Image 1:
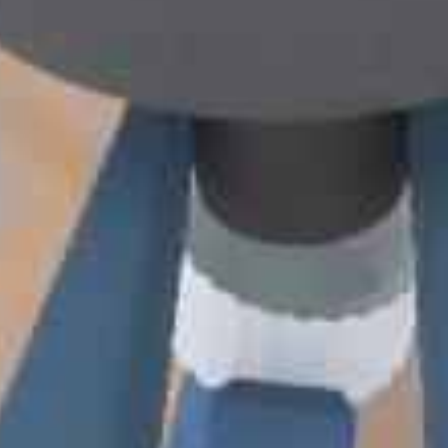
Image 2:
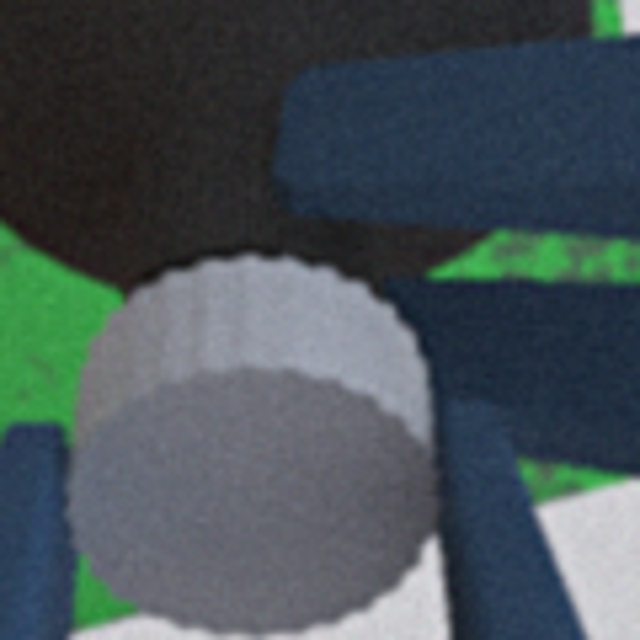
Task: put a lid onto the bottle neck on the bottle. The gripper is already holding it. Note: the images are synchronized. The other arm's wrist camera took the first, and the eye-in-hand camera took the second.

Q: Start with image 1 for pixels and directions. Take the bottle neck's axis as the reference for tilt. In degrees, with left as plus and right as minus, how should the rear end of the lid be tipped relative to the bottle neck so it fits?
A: -10°

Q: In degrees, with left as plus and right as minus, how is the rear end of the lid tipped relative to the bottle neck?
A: +10°
